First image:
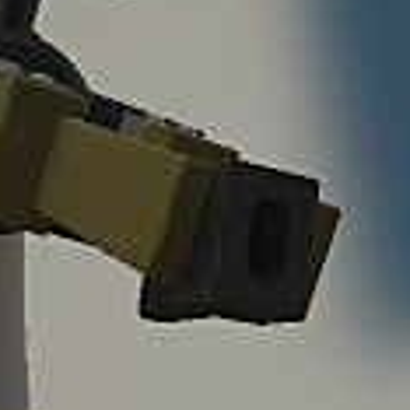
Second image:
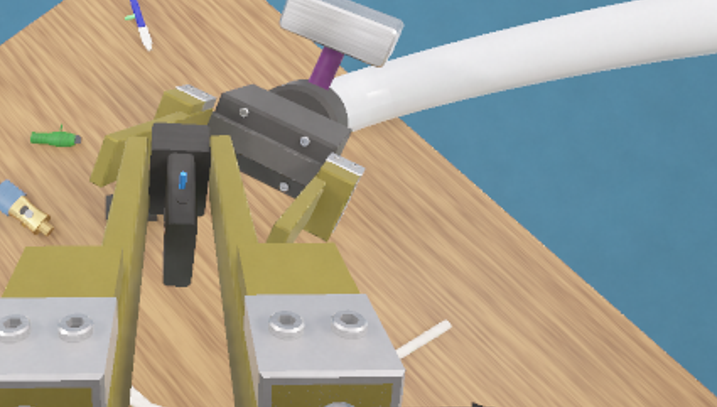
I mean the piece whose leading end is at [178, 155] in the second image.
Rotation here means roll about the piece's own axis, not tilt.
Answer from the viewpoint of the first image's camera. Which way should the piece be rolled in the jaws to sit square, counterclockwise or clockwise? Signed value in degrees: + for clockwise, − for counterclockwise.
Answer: 5
